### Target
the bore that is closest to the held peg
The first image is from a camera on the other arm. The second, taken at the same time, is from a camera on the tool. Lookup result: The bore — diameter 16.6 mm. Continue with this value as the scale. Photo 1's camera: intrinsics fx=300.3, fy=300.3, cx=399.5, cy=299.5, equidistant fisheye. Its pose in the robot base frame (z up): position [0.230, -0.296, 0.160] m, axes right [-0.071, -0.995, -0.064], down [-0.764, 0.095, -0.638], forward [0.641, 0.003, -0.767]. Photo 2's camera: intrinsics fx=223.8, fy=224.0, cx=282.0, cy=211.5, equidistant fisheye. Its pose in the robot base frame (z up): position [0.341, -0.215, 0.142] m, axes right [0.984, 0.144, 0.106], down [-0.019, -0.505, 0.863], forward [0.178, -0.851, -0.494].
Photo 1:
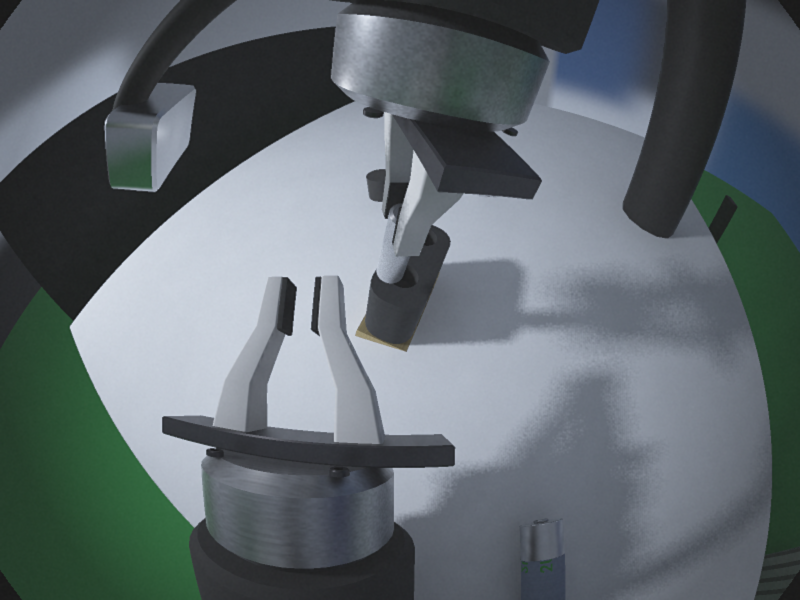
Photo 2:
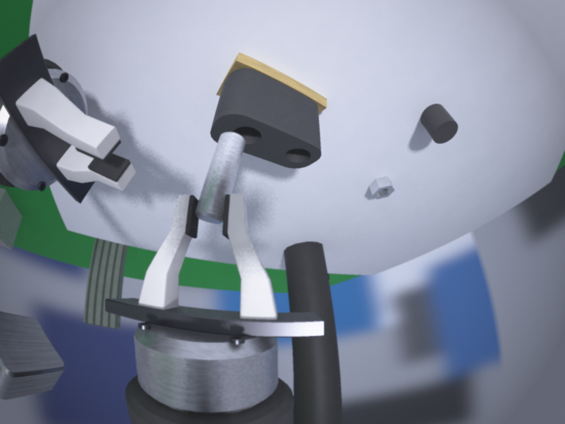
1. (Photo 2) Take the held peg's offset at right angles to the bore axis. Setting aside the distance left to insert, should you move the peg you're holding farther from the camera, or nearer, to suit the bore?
Farther
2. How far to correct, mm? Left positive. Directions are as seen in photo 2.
-7 mm
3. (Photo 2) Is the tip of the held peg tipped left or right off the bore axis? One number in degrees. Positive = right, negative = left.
7
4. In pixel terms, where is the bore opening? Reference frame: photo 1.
(403, 275)
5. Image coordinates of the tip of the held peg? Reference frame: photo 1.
(389, 272)
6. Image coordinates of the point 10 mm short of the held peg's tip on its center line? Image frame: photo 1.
(392, 261)
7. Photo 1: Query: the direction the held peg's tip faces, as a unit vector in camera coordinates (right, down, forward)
[-0.18, 0.45, 0.88]
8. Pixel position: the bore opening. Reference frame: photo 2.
(246, 135)
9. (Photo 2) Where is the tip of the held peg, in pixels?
(233, 138)
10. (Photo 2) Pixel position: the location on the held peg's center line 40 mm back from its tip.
(211, 211)
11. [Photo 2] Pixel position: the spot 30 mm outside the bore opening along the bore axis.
(240, 183)
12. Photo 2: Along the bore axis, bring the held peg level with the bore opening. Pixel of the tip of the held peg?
(235, 124)
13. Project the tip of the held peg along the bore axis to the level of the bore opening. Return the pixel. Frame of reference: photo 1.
(387, 283)
